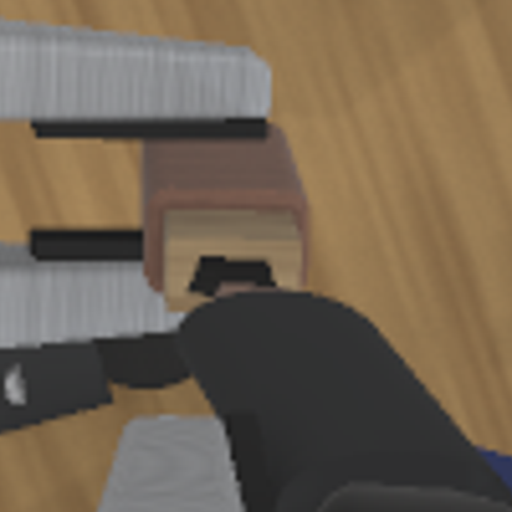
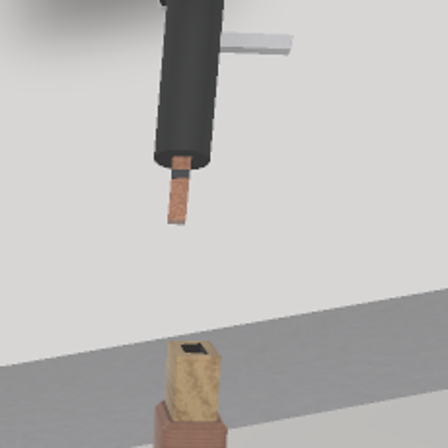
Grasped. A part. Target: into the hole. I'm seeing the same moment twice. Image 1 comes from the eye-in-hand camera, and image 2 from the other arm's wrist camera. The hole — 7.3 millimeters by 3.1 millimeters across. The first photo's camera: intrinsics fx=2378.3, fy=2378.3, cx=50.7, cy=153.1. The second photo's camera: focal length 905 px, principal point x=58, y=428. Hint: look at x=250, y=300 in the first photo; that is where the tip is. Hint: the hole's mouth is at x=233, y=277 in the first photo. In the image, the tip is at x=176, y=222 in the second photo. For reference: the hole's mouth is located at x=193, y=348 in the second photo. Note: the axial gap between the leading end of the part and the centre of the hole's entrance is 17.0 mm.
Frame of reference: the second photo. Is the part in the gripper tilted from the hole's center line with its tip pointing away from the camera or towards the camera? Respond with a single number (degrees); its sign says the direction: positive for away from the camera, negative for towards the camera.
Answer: -11.3

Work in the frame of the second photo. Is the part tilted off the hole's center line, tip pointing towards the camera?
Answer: yes
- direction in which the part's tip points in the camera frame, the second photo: [-0.07, 0.99, 0.11]
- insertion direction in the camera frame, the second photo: [-0.01, 0.95, 0.30]

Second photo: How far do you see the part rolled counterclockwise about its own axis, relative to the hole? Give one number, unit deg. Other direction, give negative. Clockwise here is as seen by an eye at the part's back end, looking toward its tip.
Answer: -6.9

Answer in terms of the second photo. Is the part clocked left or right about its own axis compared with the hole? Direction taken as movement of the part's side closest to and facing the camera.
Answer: left

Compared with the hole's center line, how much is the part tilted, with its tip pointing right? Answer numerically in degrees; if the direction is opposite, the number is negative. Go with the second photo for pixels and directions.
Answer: -2.2

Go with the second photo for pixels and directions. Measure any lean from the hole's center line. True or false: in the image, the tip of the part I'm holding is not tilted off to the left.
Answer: False
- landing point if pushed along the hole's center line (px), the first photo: x=237, y=238
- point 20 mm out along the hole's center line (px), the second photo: x=201, y=199
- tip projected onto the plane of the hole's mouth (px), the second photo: x=170, y=348
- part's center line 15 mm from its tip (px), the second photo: x=186, y=105
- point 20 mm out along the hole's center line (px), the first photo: x=248, y=356
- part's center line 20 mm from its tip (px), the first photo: x=328, y=412

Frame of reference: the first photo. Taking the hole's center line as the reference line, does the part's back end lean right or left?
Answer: right
